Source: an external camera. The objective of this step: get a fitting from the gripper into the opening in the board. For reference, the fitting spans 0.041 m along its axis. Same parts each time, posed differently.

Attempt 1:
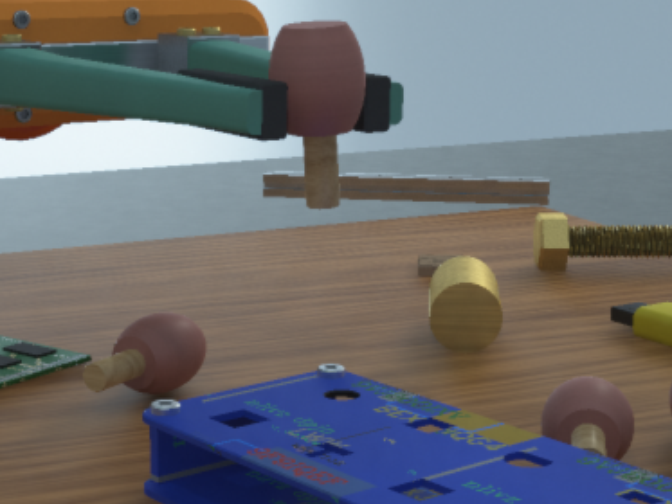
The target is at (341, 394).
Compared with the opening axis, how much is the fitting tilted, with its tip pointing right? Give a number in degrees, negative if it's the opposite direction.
3
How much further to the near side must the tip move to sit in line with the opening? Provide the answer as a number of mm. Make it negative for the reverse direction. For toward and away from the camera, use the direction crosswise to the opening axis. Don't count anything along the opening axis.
1
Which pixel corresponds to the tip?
(323, 205)
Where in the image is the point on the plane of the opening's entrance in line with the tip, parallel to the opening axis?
(322, 393)

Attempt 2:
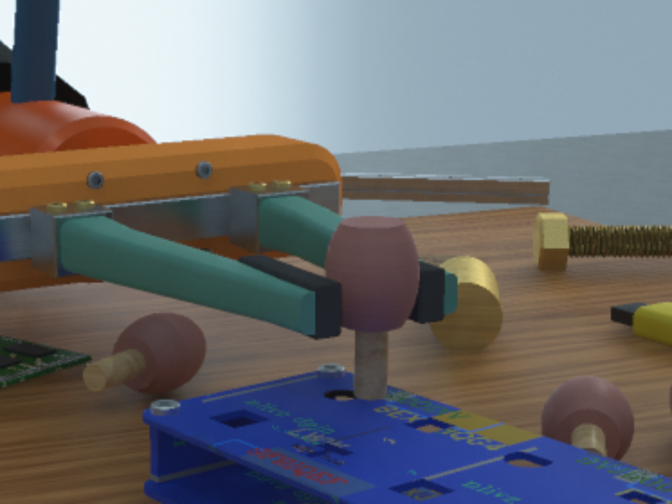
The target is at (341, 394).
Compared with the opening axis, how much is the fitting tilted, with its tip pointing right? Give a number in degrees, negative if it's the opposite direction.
0
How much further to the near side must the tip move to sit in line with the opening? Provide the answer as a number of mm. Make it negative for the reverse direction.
-1
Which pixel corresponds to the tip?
(370, 395)
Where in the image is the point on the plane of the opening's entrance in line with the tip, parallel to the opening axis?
(370, 396)

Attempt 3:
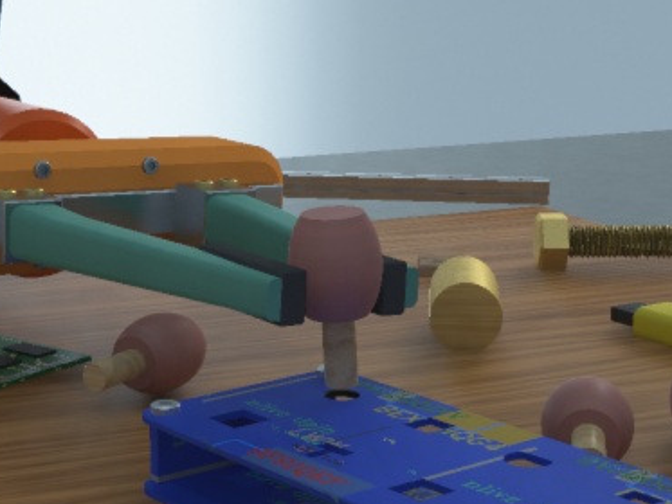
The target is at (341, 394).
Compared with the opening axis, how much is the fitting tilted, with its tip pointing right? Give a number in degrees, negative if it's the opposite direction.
3
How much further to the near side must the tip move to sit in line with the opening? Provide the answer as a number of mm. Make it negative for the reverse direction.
0
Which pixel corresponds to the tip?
(341, 384)
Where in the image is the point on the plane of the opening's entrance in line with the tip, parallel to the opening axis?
(341, 394)

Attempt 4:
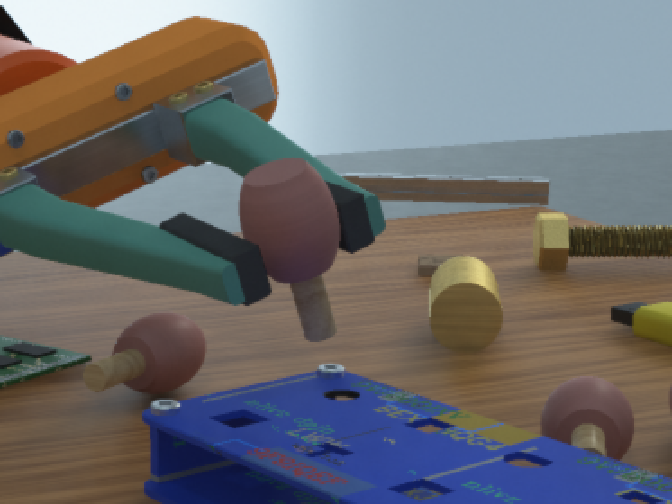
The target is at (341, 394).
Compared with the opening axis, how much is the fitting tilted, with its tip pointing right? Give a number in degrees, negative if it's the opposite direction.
14
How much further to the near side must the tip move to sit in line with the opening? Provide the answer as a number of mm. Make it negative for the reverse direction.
-3
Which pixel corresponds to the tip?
(321, 334)
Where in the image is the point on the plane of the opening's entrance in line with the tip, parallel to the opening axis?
(321, 398)

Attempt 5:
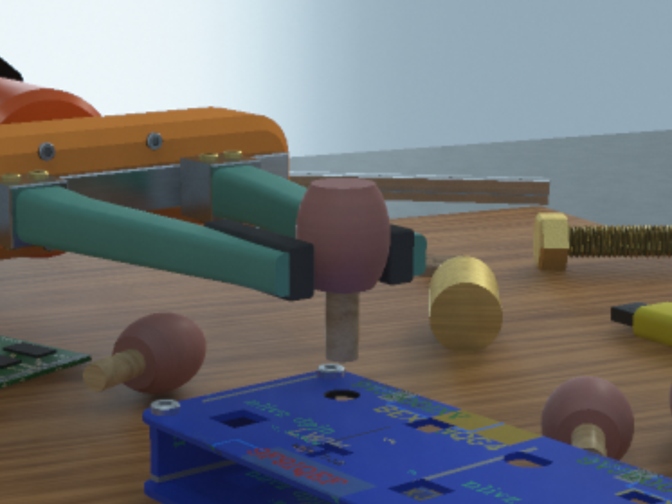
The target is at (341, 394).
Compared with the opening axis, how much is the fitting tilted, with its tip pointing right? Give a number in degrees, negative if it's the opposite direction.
0
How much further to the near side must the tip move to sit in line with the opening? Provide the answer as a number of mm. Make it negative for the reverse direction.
0
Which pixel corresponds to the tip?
(342, 358)
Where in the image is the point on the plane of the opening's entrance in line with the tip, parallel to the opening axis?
(341, 394)

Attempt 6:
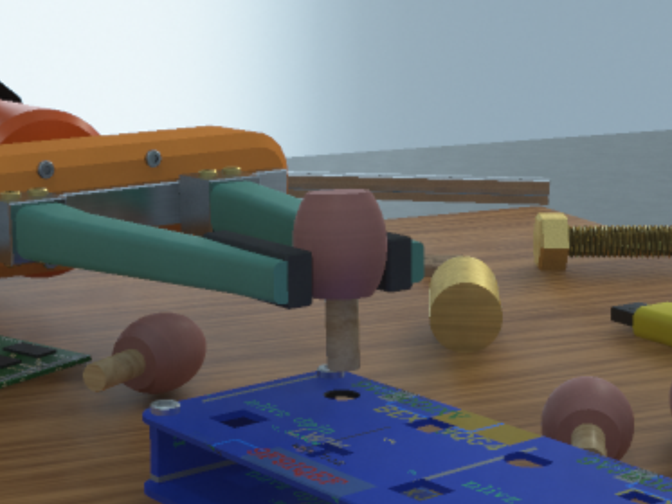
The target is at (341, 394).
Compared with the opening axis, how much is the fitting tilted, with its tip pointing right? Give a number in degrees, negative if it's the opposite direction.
2
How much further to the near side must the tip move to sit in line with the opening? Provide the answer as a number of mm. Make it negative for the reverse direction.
-1
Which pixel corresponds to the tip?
(343, 368)
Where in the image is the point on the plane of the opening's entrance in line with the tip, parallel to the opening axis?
(343, 396)

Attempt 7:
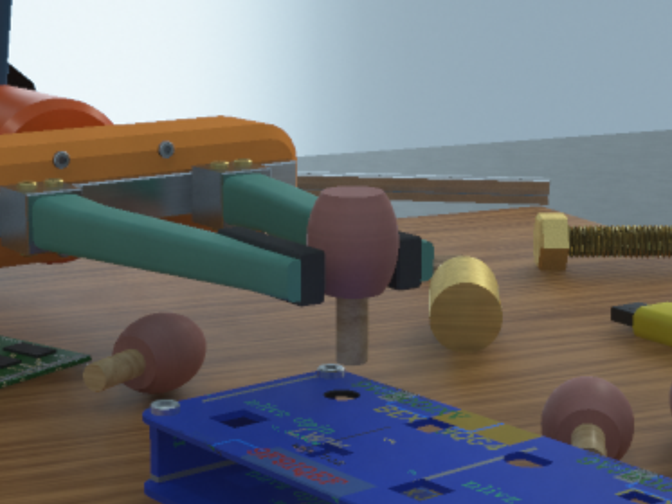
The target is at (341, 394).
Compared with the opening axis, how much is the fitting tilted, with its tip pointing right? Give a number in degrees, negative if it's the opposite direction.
0
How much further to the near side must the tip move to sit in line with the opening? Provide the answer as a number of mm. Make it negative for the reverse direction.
11
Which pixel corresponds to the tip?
(351, 361)
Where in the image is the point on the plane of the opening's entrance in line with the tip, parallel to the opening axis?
(351, 382)

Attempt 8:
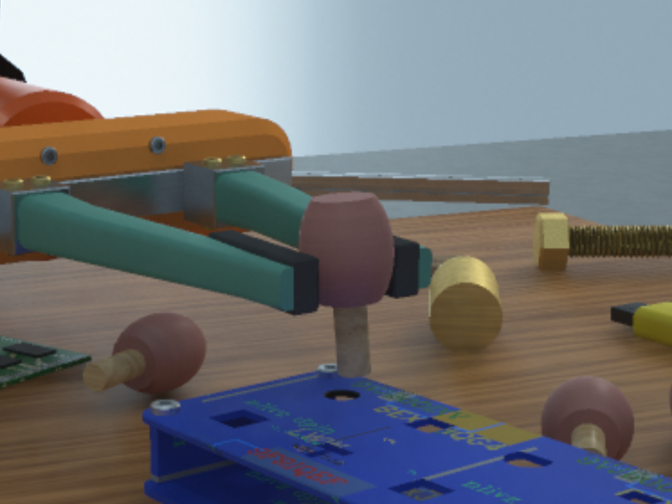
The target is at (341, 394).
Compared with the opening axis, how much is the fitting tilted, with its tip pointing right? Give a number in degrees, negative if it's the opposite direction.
4
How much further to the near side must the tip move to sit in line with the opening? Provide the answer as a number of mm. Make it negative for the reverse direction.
-4
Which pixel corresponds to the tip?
(354, 373)
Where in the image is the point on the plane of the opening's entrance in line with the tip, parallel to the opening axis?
(354, 399)
